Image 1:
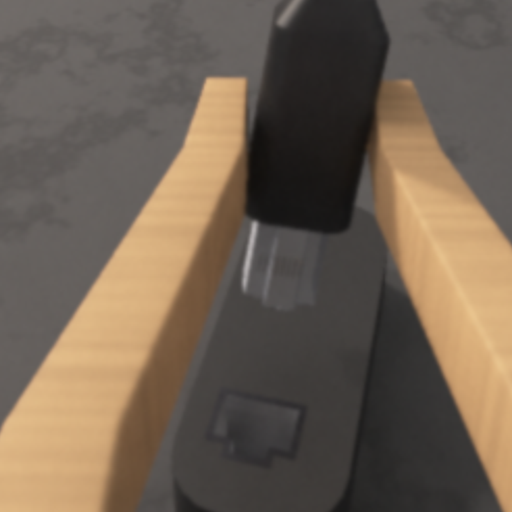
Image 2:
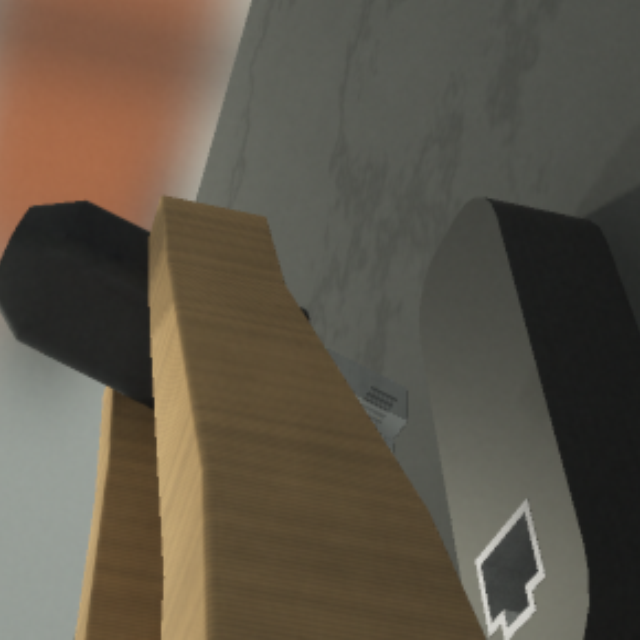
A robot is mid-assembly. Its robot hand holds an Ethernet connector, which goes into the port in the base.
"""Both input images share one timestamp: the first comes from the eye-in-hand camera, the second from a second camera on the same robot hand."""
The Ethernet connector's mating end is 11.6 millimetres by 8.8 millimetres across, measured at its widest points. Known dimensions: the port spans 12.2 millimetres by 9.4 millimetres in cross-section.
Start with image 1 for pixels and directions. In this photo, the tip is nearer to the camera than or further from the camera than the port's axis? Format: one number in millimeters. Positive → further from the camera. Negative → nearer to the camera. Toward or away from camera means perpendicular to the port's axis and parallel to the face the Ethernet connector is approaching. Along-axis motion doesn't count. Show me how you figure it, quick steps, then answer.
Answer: Image 1: tip at (278, 289), port at (256, 422)
Image 2: tip at (386, 437), port at (508, 568)
Let g be the gap along the axis, d the offset away from image 1's camera, and s the offset to the right in image 1
s ≈ 3.3 mm
In image 1 it looks 19.4 mm out along the axis: 0.59 g + 0.81 d - 0.01 s = 19.4
In image 2 it looks 15.3 mm out along the axis: 0.9 g + 0.32 d - 0.31 s = 15.3
Solving: g = 13.0 mm, d = 14.5 mm
So: +14.5

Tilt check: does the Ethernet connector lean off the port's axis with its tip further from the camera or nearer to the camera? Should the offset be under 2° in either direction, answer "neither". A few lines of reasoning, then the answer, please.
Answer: Tip at (278, 289)
30 mm back along its center line: (311, 122)
If it were straight, that would be at (280, 144)
The difference has a component of 27.8 px further from the camera
At about 4.1 px/mm, that's 27.8 / 4.1 = 6.8 mm
Its tail end leans asin(6.8 / 30) = 13° that way, so its tip points nearer to the camera
So: nearer

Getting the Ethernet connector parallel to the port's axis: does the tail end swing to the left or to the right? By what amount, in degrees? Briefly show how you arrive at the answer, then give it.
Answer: Tip at (278, 289)
30 mm back along its center line: (311, 122)
If it were straight, that would be at (280, 144)
The difference has a component of 32.0 px to the right
At about 6.49 px/mm, that's 32.0 / 6.49 = 4.9 mm
Its tail end leans asin(4.9 / 30) = 9° that way, so its tip points to the left
So: 9° left

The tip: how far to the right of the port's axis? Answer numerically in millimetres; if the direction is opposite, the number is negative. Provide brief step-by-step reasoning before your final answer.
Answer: Tip at (278, 289), port at (256, 422)
Gap along the axis ≈ 13.0 mm
Pushed straight in, it lands at (277, 344)
Its miss has a component of 19.8 px to the right
Scale that way ≈ 6.07 px/mm
Offset = 19.8 / 6.07 = 3.3 mm
So: +3.3

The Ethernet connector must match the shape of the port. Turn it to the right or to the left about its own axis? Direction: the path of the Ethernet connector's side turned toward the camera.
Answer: left
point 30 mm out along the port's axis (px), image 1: (256, 282)
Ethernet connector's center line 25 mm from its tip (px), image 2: (205, 347)
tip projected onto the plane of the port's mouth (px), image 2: (484, 456)

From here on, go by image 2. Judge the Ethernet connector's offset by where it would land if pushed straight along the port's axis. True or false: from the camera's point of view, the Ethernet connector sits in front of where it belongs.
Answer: False
